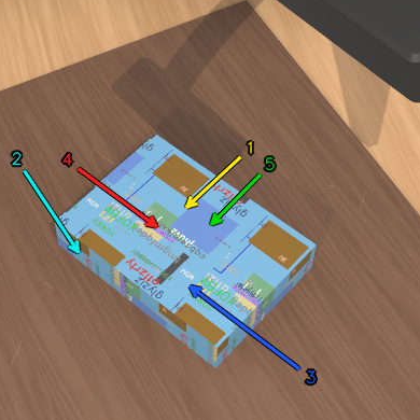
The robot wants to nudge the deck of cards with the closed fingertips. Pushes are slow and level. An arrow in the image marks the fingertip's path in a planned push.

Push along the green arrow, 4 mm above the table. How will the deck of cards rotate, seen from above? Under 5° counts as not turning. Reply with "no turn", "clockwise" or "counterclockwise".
no turn
